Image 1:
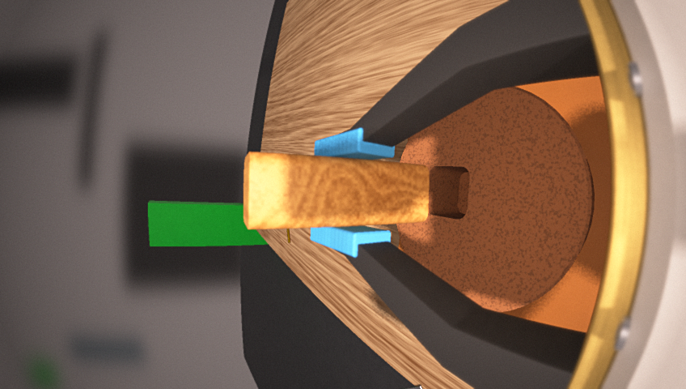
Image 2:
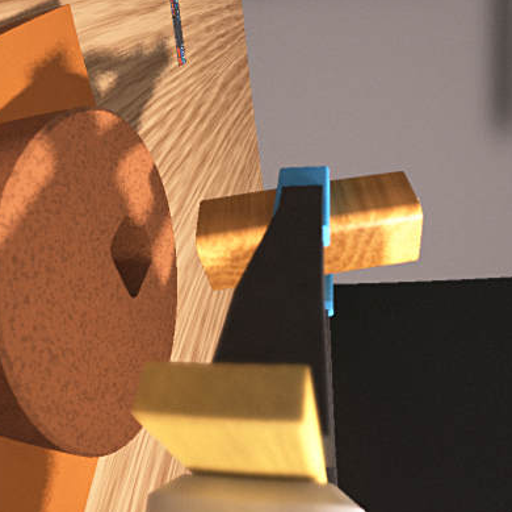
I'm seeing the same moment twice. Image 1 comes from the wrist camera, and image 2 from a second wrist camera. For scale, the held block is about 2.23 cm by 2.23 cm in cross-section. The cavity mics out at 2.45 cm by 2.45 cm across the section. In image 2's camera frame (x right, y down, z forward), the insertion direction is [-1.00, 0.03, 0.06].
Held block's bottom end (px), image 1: [410, 193]
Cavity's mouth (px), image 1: [446, 191]
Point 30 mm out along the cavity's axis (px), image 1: [405, 188]
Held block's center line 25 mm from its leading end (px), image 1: [356, 192]
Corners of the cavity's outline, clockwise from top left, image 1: [429, 165], [470, 166], [465, 220], [425, 213]
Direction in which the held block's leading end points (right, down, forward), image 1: [0.90, 0.01, 0.43]
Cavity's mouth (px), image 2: [133, 251]
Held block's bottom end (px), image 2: [207, 245]
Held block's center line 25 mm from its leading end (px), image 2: [286, 233]
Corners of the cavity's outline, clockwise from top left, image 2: [134, 199], [154, 254], [134, 304], [107, 248]
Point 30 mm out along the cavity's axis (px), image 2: [218, 249]
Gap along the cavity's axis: 26 mm
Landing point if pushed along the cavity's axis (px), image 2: [132, 247]
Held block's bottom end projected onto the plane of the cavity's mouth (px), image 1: [446, 195]
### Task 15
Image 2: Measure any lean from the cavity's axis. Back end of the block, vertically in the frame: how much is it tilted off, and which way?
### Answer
7°, up
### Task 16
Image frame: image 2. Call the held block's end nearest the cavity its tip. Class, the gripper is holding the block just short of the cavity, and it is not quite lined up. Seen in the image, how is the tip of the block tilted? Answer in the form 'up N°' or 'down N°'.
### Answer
down 7°
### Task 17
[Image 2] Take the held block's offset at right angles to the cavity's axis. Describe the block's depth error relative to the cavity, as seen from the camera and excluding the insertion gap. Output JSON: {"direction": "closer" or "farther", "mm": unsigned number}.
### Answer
{"direction": "closer", "mm": 1}
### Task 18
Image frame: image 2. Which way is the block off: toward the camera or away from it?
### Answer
Toward the camera, 1 mm.
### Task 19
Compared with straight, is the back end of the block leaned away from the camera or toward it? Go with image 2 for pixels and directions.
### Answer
Away from the camera
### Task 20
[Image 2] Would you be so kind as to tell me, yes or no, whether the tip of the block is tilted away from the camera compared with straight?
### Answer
No
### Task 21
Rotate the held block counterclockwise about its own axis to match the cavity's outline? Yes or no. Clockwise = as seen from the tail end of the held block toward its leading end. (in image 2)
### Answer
No
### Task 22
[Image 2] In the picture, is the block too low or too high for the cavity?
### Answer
It's too high in the picture.
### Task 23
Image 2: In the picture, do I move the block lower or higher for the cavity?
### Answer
Move it lower in the picture.
